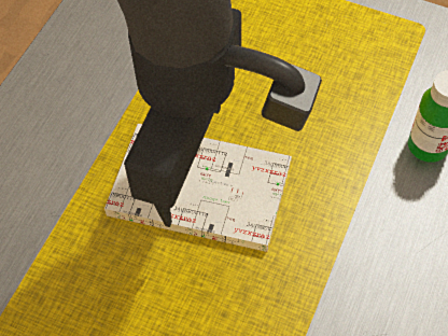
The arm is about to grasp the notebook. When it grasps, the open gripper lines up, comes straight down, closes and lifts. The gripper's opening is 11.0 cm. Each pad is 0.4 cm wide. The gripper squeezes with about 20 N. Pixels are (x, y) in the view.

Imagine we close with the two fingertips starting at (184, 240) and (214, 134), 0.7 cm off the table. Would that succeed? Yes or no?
Yes
